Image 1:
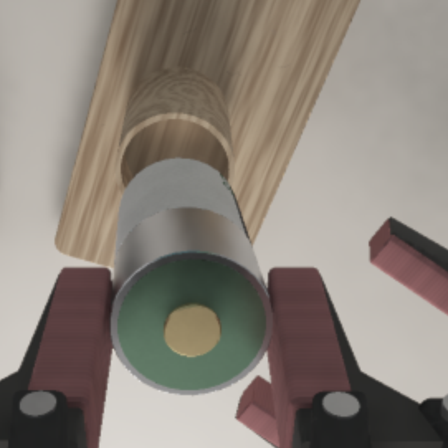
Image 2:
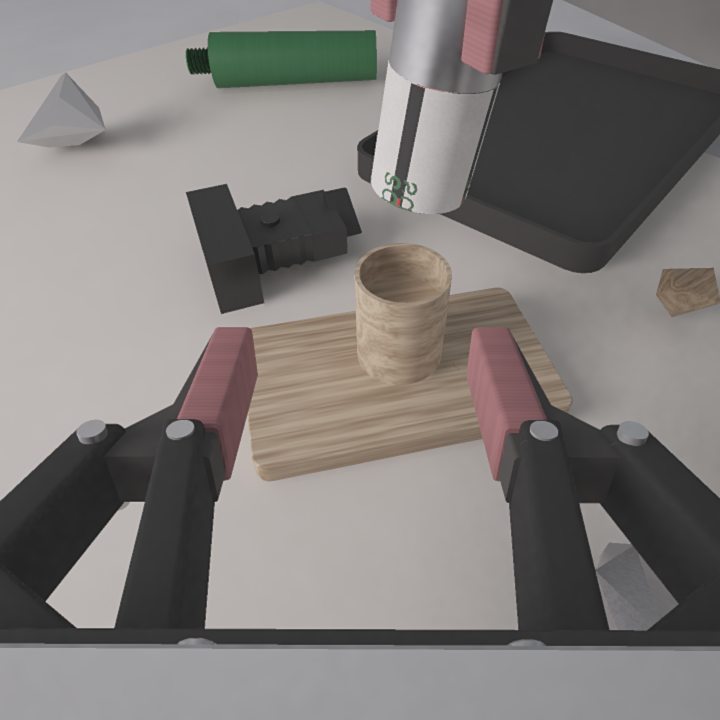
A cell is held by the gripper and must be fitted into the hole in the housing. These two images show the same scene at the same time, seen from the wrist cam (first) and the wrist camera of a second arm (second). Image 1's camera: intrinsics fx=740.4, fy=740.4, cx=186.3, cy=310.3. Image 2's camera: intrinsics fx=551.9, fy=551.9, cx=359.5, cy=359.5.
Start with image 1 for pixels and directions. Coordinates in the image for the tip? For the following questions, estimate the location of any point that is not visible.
(178, 216)
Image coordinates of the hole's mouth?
(175, 171)
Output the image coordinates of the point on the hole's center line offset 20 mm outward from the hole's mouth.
(173, 207)
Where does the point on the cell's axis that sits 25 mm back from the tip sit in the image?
(184, 263)
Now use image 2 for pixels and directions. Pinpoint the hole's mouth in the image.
(403, 272)
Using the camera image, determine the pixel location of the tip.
(418, 187)
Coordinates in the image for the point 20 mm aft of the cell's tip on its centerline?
(434, 114)
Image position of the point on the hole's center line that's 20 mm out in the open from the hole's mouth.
(406, 217)
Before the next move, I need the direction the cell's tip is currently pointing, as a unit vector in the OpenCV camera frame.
[-0.12, 0.67, 0.74]
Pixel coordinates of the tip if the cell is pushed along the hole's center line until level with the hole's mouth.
(412, 272)
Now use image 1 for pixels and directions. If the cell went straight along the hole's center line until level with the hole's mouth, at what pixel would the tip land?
(180, 161)
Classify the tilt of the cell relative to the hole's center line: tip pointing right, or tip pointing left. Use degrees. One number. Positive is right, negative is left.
-3
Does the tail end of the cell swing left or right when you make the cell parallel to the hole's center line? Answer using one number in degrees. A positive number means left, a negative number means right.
3
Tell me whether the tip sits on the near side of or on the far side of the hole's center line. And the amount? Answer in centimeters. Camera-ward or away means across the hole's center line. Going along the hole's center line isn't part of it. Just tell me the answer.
0.27 cm to the near side
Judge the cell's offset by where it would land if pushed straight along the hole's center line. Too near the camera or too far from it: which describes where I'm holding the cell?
Too near the camera.
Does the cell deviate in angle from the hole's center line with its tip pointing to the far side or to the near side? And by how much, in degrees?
7° to the far side
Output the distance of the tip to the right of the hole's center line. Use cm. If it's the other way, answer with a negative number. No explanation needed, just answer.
0.12
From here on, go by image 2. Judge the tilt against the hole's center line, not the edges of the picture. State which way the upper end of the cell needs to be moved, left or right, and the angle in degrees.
Left, 8 degrees
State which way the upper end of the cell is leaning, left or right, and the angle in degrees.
Right, 8 degrees
